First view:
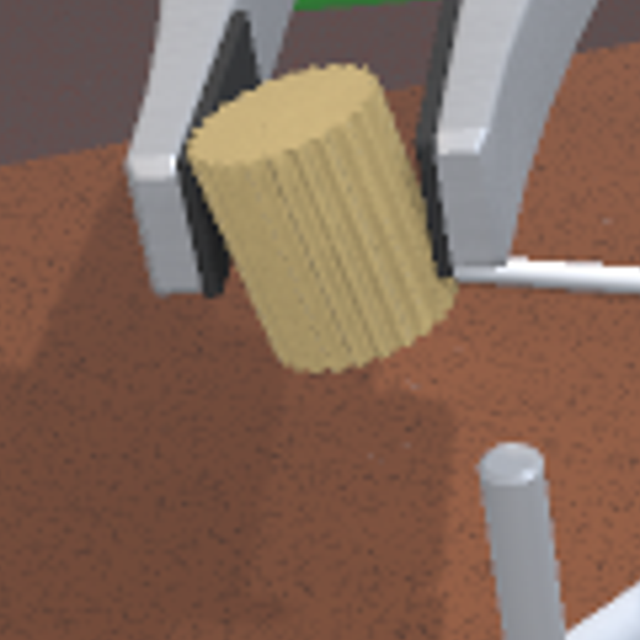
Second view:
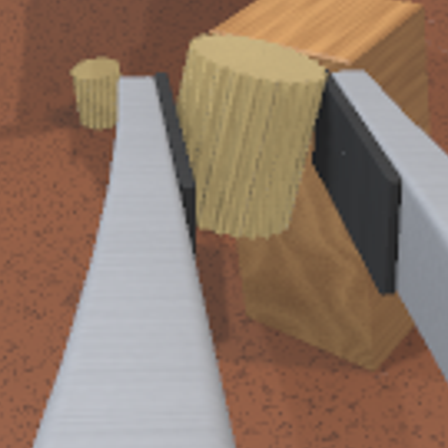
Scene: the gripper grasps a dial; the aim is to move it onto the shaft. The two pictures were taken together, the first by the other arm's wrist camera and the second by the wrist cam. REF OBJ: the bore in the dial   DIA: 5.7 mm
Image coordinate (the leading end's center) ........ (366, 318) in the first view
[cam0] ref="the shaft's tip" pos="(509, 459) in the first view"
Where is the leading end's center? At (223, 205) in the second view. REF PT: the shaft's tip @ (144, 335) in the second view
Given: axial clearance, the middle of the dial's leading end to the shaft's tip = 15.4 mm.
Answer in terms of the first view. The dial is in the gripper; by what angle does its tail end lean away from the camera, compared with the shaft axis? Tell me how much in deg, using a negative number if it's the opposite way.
9

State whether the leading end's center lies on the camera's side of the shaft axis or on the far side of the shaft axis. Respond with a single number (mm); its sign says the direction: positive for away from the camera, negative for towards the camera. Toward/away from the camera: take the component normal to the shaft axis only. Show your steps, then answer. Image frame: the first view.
The first view: leading end at (366, 318), shaft at (509, 459)
The second view: leading end at (223, 205), shaft at (144, 335)
Let g be the gap along the axis, d the offset away from the first view's camera, and s the offset to the right in the first view
s ≈ -9.6 mm
In the first view it looks 12.6 mm out along the axis: 0.77 g + 0.63 d + 0.02 s = 12.6
In the second view it looks 14.2 mm out along the axis: 0.9 g - 0.42 d - 0.09 s = 14.2
Solving: g = 15.5 mm, d = 1.4 mm
So: 1.4

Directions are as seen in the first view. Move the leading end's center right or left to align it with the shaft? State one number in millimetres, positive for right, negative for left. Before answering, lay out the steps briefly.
Leading end at (366, 318), shaft at (509, 459)
Gap along the axis ≈ 15.4 mm
Pushed straight on, it lands at (393, 467)
Its miss has a component of 116.3 px left
Scale that way ≈ 12.07 px/mm
Offset = 116.3 / 12.07 = 9.6 mm
So: 9.6

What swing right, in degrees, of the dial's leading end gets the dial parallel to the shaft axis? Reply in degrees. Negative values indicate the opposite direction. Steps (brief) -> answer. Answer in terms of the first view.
Leading end at (366, 318)
10 mm back along its center line: (321, 209)
If it were straight, that would be at (347, 213)
The difference has a component of 26.1 px left
At about 13.03 px/mm, that's 26.1 / 13.03 = 2.0 mm
Its tail end leans asin(2.0 / 10) = 12° that way, so its leading end points right
So: -12
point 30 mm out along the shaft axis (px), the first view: (466, 153)
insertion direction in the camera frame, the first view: [0.10, 0.75, 0.65]
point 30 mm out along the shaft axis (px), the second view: (134, 87)
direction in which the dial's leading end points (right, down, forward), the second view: [-0.18, 0.95, 0.26]
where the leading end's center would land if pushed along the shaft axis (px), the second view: (226, 331)
